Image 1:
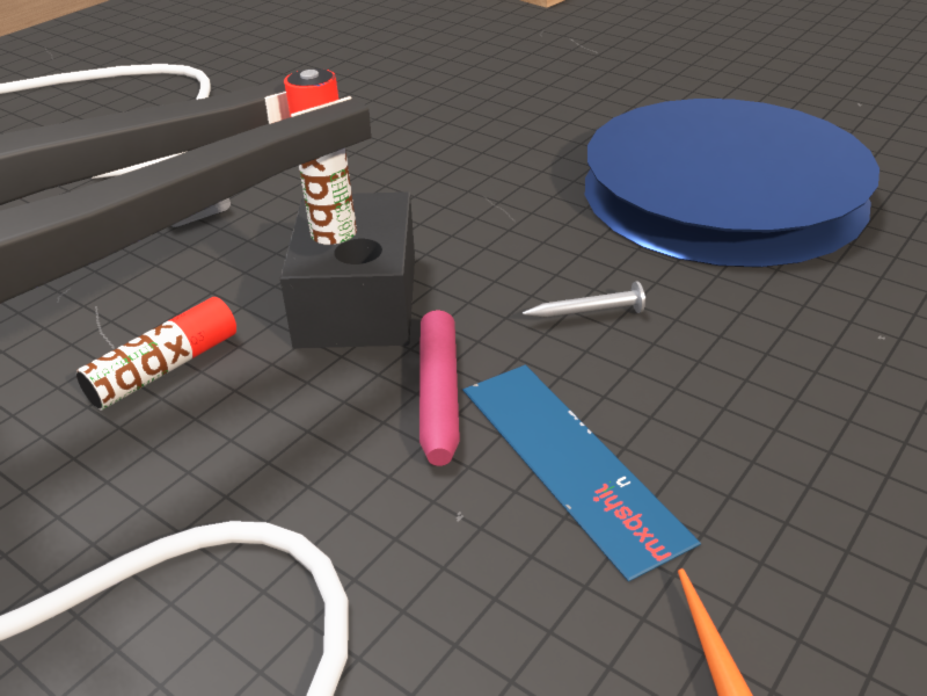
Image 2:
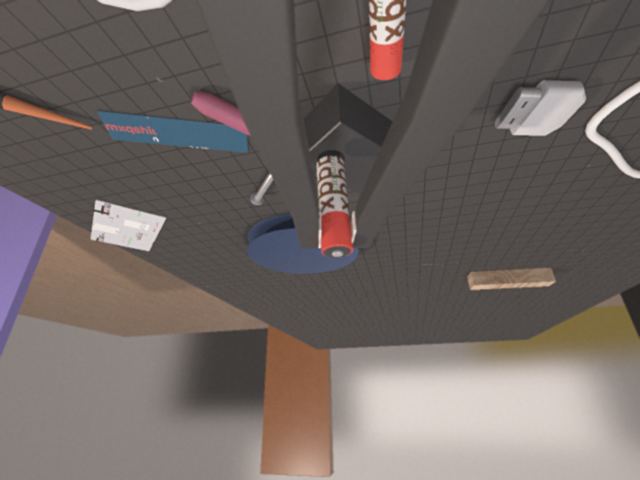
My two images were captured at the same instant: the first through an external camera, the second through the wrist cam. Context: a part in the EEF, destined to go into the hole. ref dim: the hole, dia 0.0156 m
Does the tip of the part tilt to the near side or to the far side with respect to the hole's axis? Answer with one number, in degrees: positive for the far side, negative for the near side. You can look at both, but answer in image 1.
-1.8
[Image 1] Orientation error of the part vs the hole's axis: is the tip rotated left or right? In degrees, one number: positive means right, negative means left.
+1.0
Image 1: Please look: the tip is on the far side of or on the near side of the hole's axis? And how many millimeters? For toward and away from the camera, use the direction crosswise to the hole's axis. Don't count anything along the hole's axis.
near side, 5.0 mm
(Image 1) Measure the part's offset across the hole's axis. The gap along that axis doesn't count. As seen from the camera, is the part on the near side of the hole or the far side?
near
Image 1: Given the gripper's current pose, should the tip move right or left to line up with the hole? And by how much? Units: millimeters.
right, 6.9 mm
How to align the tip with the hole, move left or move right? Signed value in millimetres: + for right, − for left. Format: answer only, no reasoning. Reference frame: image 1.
+6.9
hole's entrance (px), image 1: (358, 251)
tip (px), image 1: (333, 233)
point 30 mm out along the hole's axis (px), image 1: (348, 167)
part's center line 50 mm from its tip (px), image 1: (309, 76)
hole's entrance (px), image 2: (331, 159)
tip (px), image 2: (330, 164)
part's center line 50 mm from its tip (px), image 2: (337, 252)
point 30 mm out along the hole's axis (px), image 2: (332, 204)
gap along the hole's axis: 10.5 mm
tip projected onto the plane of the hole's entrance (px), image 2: (329, 148)
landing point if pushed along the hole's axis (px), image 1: (337, 262)
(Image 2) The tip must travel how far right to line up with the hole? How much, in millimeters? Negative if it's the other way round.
+0.6
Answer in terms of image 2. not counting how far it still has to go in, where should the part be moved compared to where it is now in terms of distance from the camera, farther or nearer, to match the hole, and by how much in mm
farther, 8.5 mm
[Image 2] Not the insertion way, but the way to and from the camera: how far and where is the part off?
8.5 mm too close to the camera
